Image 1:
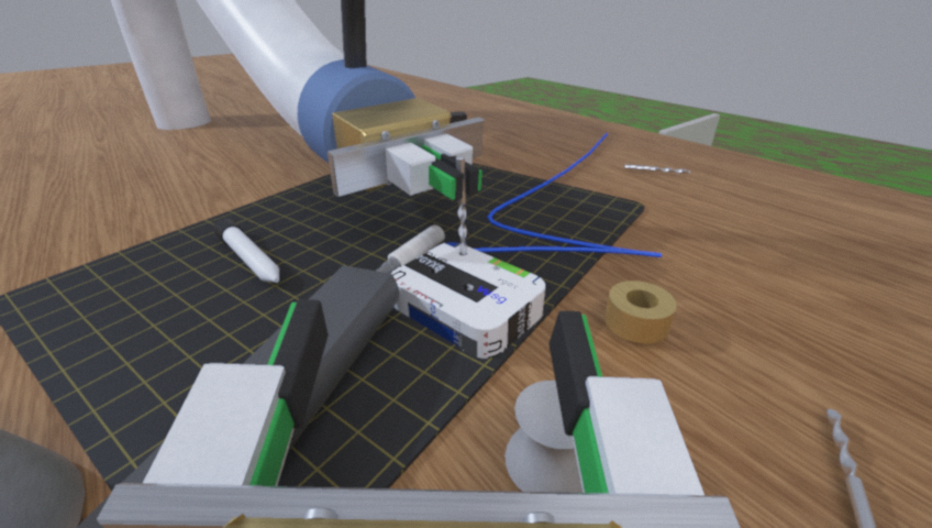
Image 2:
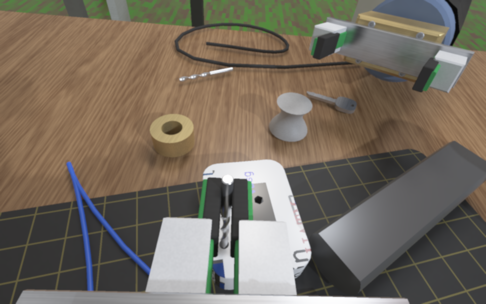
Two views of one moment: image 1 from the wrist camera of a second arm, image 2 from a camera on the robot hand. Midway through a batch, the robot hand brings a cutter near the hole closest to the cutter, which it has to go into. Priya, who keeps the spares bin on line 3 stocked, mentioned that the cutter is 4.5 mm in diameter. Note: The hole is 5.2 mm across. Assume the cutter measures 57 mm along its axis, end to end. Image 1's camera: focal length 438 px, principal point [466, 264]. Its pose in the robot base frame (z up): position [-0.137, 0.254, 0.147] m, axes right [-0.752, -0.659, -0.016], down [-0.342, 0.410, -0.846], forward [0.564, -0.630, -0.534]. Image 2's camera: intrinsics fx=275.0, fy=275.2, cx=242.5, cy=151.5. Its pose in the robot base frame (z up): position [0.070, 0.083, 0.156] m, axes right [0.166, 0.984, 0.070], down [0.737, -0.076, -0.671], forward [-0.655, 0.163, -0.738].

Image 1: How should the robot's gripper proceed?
It's lined up and straight, so guide it straight in.
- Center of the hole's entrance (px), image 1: [463, 253]
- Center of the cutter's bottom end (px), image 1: [463, 253]
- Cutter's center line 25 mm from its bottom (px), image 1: [462, 213]
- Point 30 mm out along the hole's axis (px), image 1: [461, 205]
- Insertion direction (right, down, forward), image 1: [0.02, 0.85, 0.53]
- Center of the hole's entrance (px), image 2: [224, 244]
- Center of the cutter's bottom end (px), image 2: [223, 244]
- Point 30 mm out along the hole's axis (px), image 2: [225, 215]
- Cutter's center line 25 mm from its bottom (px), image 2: [225, 220]
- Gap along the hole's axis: 0.2 mm
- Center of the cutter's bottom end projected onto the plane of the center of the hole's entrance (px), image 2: [223, 244]
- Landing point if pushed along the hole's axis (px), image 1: [463, 253]
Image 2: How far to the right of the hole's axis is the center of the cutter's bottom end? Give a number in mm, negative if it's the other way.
-0.1
